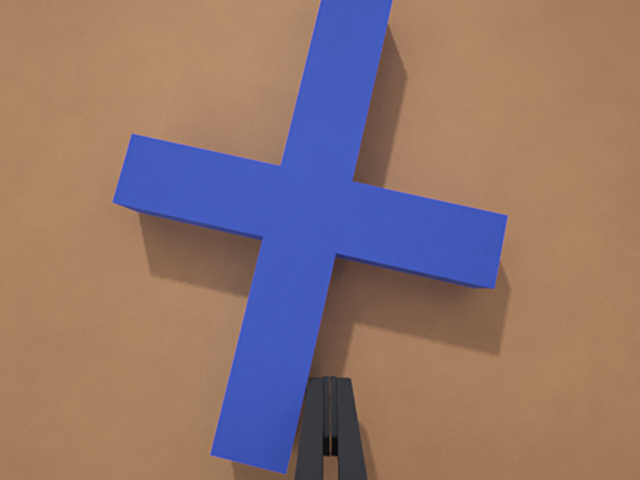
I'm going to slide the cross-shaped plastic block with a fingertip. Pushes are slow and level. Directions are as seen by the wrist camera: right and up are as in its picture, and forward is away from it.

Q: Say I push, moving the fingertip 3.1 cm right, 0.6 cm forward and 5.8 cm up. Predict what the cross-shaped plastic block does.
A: It slides, and turns counterclockwise by about 20° (seen from above).

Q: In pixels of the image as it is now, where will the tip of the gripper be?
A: (424, 204)

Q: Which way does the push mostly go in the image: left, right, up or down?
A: up

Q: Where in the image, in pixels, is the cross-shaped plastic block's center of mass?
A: (309, 213)

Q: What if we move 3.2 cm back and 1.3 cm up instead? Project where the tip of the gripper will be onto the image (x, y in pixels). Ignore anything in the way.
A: (333, 378)
